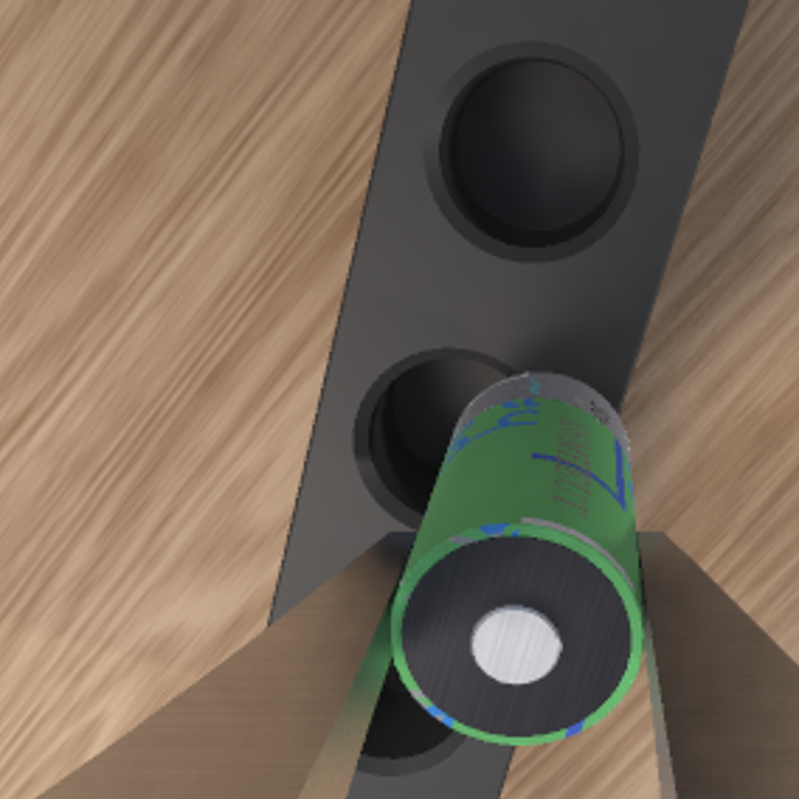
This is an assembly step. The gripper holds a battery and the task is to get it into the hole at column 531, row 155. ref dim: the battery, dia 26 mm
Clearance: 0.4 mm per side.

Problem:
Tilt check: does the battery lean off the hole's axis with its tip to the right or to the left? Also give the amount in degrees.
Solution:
right, 1°

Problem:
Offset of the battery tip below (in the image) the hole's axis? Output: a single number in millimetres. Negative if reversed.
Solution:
42.1

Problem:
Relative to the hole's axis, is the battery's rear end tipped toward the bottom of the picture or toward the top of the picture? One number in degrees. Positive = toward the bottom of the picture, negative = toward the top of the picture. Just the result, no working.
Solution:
3

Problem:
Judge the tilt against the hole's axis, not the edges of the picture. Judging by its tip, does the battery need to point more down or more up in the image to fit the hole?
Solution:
down

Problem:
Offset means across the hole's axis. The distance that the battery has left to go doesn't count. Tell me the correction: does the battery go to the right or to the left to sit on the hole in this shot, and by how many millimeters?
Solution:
To the left, 1.2 millimeters

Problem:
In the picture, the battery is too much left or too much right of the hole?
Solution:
Too much right
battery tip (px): [540, 456]
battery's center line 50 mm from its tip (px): [516, 640]
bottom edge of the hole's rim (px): [532, 249]
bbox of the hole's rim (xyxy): [438, 57, 624, 249]
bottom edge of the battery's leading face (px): [541, 537]
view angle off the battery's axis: 22°
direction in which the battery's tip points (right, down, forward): [0.01, -0.34, 0.94]
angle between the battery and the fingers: 4°

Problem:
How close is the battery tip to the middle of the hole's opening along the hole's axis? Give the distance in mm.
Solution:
Can't tell exactly from nearly end-on: roughly 5 to 22 mm. A look from the side would help.
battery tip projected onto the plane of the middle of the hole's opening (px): [542, 437]
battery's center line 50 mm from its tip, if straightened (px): [521, 614]
